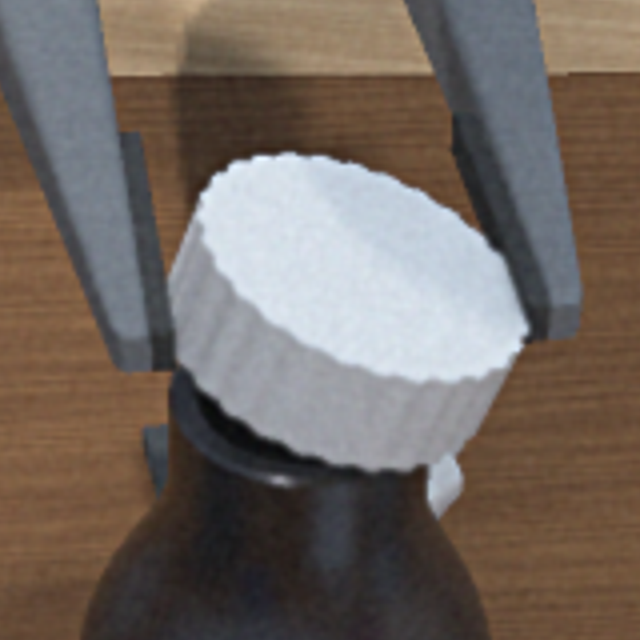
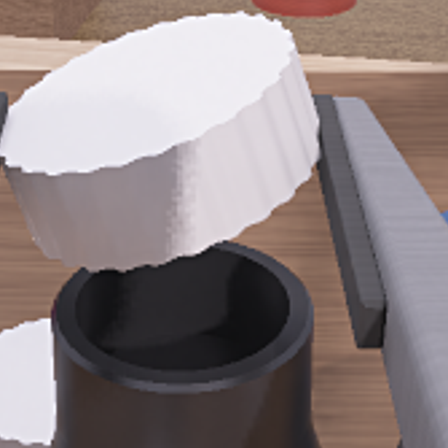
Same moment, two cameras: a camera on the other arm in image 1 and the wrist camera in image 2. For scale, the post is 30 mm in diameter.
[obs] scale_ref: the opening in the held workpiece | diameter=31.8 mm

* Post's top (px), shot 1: x=304, y=388
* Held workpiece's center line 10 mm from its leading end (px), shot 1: x=359, y=277
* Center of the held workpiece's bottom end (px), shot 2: x=176, y=175
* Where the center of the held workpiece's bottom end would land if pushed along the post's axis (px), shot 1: x=319, y=435
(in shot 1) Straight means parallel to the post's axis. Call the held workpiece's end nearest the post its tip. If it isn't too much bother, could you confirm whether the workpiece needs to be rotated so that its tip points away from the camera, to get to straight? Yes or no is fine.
Yes
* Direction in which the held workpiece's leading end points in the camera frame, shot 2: [0.31, 0.89, 0.33]
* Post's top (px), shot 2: x=182, y=302
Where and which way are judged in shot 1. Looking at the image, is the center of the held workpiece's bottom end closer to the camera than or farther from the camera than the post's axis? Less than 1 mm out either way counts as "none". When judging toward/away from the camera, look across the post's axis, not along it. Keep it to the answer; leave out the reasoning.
Closer
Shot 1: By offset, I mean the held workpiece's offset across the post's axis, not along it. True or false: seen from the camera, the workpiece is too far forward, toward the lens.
True
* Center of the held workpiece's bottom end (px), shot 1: x=325, y=350
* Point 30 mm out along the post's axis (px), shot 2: x=178, y=58
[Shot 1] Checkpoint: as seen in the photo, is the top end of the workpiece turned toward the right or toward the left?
right
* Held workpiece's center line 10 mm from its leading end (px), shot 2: x=148, y=101
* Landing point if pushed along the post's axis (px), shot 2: x=177, y=265
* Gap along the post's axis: 12.1 mm
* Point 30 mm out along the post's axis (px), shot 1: x=318, y=168
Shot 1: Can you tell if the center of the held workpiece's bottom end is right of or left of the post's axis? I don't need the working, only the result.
Right
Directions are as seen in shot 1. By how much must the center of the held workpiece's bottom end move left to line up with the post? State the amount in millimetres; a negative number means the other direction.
+2.0
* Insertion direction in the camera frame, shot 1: [-0.09, 0.72, 0.69]
